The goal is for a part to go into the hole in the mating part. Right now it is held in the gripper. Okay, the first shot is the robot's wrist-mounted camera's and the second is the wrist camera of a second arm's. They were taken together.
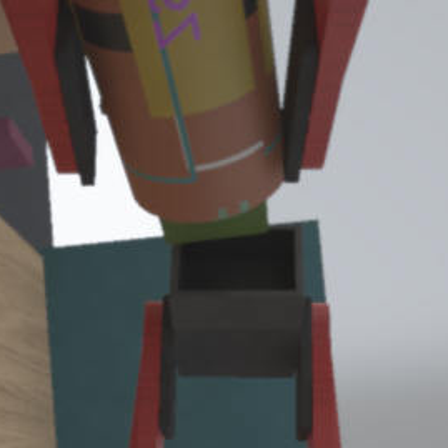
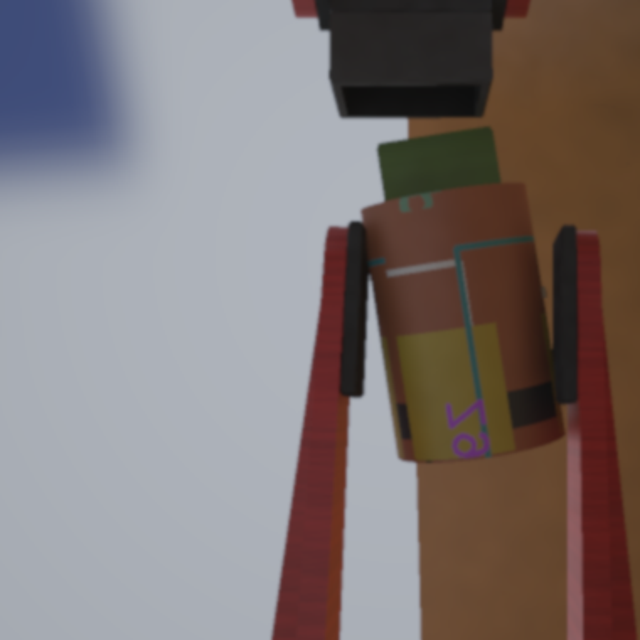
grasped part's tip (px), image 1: (217, 217)
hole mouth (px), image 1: (237, 259)
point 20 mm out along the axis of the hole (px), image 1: (238, 159)
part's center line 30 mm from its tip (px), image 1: (173, 19)
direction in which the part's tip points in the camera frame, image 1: [0.18, 0.55, 0.82]
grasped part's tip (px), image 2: (433, 140)
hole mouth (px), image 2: (411, 101)
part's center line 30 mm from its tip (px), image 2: (470, 374)
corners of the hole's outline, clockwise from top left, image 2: (340, 85), (481, 85), (475, 116), (347, 116)
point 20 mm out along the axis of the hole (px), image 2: (411, 262)
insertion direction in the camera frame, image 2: [0.00, -0.99, 0.17]
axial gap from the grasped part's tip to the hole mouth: 3.5 mm
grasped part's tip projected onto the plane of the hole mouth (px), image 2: (433, 114)
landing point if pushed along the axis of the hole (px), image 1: (217, 232)
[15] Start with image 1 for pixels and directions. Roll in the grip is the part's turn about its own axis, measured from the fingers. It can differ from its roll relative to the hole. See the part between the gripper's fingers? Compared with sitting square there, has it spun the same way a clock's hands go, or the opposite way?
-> It has spun the same way as a clock's hands, by 2°.
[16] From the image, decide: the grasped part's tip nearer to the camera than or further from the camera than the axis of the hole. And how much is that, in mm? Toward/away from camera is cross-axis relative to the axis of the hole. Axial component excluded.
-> further, 4.7 mm
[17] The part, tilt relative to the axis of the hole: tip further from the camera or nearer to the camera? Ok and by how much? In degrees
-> nearer, 7°
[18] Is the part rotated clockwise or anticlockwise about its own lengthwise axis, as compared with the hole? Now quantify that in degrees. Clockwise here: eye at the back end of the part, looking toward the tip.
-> anticlockwise, 2°
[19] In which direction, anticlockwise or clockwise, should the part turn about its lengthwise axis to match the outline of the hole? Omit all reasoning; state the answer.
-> clockwise
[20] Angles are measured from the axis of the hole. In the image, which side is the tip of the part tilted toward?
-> Right
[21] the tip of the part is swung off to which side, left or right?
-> right
